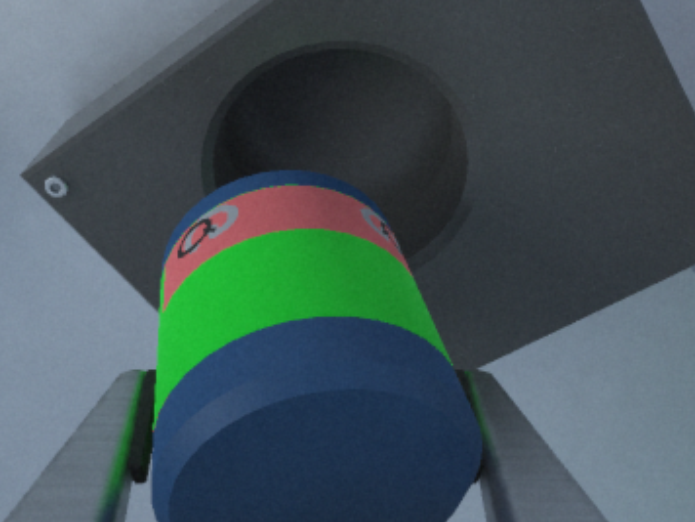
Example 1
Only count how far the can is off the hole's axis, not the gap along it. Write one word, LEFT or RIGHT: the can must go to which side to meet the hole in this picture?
RIGHT
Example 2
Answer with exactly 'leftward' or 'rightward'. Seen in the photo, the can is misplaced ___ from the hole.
leftward
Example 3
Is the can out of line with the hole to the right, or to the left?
left
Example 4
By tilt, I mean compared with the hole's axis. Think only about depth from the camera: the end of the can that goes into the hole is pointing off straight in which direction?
Toward the camera
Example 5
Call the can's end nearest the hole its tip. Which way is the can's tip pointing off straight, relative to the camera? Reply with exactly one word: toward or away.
toward
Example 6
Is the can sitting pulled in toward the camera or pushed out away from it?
Pushed out away from the camera, 7 mm.
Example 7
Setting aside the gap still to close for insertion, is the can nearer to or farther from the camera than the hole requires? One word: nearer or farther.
farther
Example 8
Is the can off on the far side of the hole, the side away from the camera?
Yes
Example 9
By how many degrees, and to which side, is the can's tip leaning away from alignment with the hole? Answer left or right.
10.0 degrees, left
